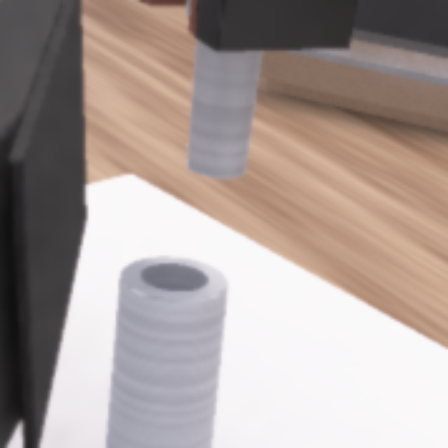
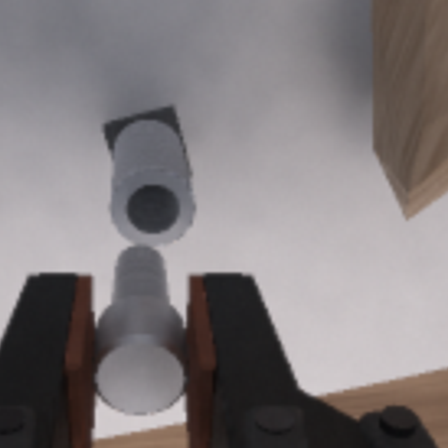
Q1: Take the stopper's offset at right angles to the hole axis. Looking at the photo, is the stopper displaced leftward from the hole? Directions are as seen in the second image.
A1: Yes
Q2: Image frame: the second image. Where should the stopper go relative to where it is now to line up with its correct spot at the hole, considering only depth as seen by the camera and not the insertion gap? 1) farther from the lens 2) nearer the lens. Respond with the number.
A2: 2
